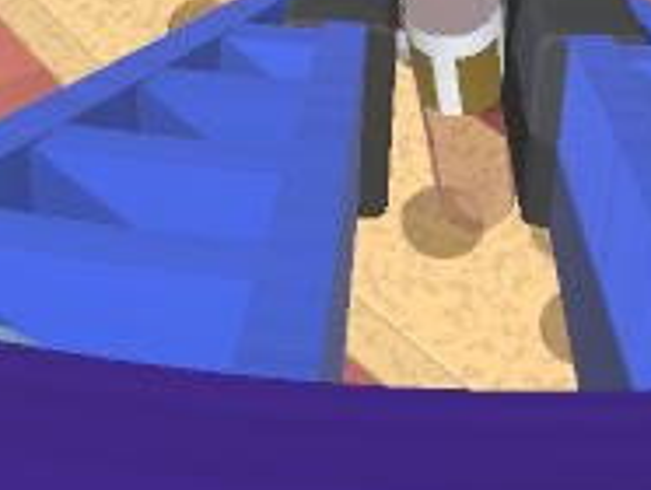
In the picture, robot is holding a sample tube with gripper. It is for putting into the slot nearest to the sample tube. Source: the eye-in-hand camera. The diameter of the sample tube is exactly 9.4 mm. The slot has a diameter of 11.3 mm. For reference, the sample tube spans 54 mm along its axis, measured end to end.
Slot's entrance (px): [443, 221]
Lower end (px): [477, 200]
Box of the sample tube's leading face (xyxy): [442, 171, 512, 230]
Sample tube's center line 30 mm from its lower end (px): [458, 60]
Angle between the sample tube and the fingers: 58°
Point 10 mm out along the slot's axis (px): [448, 186]
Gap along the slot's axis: 11.6 mm
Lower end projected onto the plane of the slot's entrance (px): [469, 241]
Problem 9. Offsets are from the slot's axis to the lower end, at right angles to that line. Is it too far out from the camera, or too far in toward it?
Too far in toward the camera, 2.3 mm.
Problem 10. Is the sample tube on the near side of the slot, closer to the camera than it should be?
Yes
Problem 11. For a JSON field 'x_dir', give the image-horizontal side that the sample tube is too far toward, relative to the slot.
right
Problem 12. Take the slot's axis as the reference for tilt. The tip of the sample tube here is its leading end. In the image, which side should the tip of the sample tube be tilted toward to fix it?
Left
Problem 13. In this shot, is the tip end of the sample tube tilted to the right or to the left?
It's tilted to the right.
